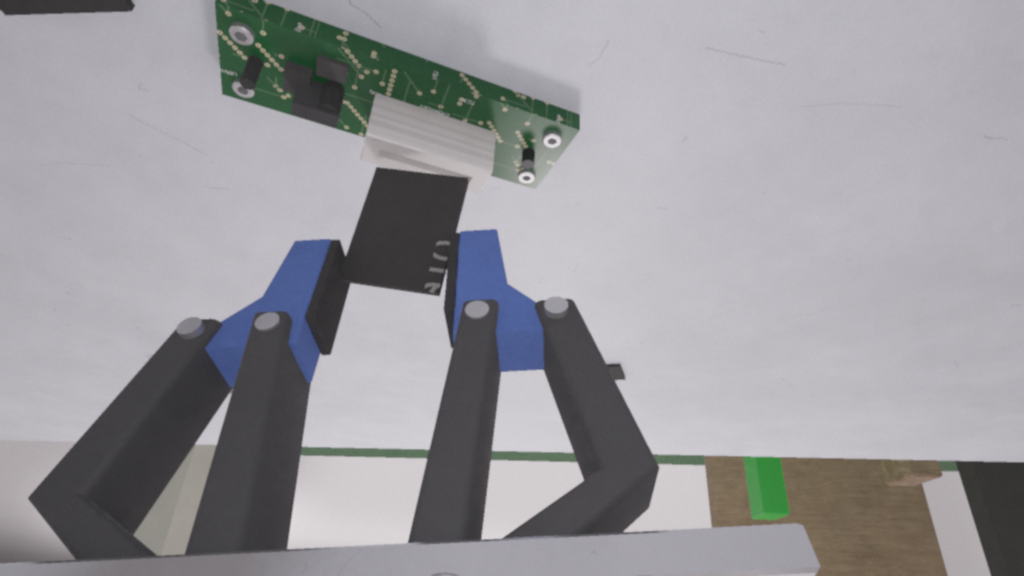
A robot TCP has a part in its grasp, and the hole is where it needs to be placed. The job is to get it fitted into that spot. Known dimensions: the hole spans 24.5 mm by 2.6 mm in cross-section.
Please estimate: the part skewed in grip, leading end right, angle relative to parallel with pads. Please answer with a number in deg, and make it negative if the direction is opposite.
13.0

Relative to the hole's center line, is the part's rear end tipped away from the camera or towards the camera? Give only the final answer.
away

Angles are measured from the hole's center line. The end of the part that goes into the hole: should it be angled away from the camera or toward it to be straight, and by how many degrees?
Away from the camera, 5.3°

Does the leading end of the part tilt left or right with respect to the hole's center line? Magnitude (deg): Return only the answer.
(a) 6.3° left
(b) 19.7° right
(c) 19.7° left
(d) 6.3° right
d

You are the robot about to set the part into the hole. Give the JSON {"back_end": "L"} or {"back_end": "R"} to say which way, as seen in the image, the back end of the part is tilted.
{"back_end": "L"}

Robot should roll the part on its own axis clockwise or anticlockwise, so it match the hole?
clockwise

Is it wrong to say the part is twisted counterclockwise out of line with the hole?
No

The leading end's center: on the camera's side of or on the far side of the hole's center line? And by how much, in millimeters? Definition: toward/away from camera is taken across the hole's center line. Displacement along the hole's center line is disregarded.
camera's side, 0.9 mm

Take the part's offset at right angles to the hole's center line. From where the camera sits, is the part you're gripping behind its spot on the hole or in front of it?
In front
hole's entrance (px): [426, 166]
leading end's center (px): [422, 174]
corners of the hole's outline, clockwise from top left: [379, 149], [472, 177], [469, 182], [378, 155]
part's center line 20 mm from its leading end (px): [402, 242]
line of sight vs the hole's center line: 51.1°
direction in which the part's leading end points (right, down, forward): [0.18, -0.90, 0.40]
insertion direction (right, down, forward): [0.05, -0.88, 0.46]
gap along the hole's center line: 3.3 mm
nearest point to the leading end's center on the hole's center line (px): [424, 176]
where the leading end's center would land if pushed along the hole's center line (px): [424, 164]
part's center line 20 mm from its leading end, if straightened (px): [411, 240]
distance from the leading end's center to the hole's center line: 1.1 mm
